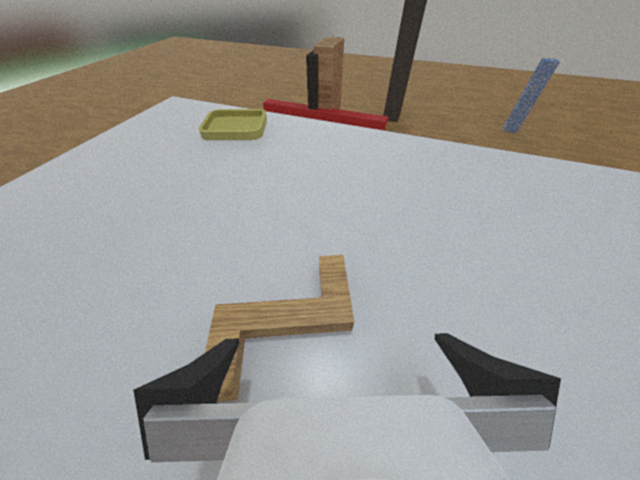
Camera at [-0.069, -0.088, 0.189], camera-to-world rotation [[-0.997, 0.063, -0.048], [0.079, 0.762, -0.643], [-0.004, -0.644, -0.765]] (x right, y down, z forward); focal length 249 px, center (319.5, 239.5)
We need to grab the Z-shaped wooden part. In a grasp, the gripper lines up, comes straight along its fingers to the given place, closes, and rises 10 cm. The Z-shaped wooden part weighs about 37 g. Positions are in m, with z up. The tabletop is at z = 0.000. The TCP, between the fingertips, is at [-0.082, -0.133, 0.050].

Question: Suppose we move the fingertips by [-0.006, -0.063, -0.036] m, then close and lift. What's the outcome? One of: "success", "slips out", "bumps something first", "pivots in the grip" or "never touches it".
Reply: success

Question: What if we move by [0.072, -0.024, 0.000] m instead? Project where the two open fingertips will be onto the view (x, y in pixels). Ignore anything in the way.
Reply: [121, 309] and [302, 305]

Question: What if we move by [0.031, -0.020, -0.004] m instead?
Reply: [192, 313] and [369, 309]
